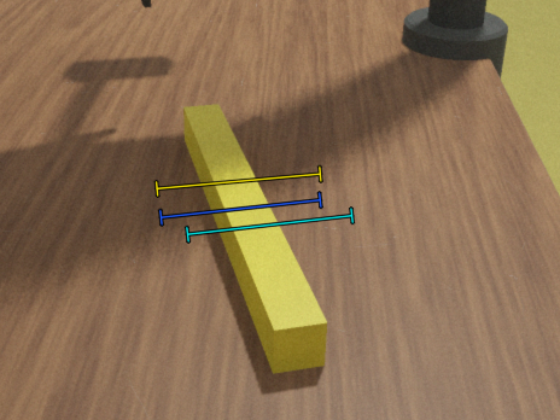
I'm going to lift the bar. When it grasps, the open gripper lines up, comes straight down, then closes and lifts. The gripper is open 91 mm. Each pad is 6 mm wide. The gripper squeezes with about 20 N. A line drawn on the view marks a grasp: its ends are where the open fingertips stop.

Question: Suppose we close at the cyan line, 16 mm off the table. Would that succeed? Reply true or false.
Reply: true
